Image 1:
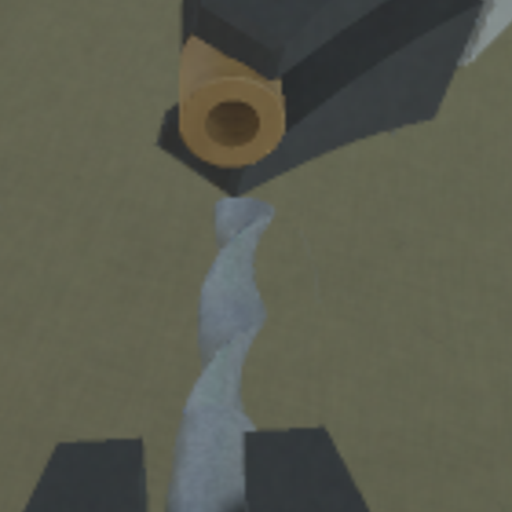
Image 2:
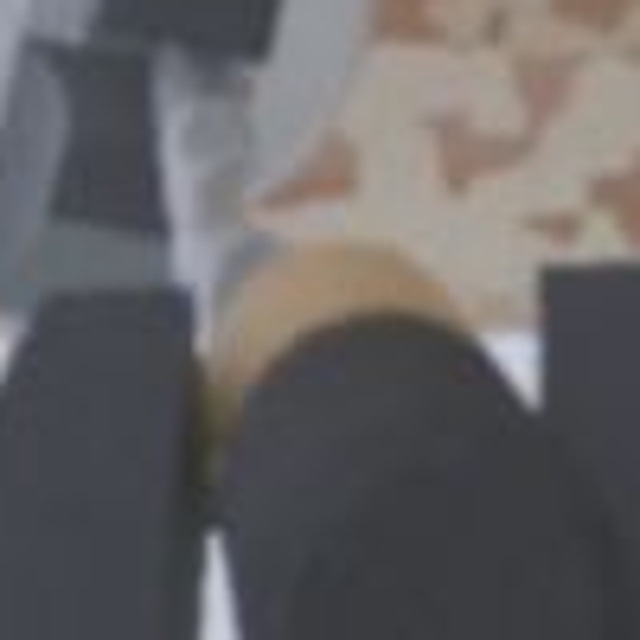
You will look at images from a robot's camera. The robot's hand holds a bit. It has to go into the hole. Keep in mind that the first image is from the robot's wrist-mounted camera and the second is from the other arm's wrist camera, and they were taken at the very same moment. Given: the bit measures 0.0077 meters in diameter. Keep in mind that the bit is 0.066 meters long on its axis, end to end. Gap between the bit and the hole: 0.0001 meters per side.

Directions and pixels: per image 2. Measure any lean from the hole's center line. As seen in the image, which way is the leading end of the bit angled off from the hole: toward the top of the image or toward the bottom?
bottom
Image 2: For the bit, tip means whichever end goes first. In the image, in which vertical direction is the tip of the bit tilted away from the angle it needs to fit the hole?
Down
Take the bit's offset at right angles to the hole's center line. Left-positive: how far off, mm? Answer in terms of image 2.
3.7 mm
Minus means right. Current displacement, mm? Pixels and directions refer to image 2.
3.7 mm
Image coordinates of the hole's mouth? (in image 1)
(232, 124)
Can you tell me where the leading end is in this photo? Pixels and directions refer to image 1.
(245, 208)
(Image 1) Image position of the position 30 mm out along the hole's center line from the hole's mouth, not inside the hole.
(239, 259)
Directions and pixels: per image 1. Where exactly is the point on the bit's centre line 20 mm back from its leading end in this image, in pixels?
(231, 316)
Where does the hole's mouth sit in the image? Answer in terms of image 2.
(337, 388)
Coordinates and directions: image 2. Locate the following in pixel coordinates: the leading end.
(237, 297)
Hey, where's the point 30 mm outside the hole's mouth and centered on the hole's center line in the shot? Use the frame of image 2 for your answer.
(288, 277)
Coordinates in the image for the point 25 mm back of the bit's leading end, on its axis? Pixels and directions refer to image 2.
(217, 189)
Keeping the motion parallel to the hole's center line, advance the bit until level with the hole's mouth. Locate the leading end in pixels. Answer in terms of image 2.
(267, 395)
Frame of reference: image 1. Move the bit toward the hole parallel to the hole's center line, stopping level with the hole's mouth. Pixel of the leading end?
(238, 102)
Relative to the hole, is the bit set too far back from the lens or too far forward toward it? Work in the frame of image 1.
Too far forward toward the lens, 3.6 mm.
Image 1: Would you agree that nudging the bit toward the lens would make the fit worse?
Yes
